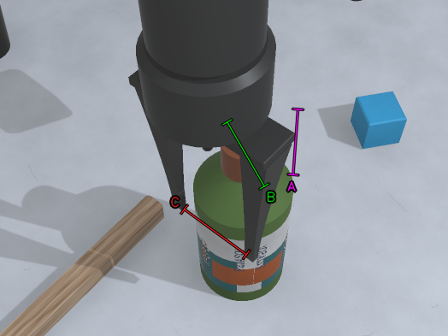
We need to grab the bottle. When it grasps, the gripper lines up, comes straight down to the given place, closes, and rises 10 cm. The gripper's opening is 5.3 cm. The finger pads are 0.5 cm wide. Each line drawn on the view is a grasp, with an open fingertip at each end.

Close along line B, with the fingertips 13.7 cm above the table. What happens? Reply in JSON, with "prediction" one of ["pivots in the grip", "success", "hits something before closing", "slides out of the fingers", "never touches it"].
{"prediction": "success"}
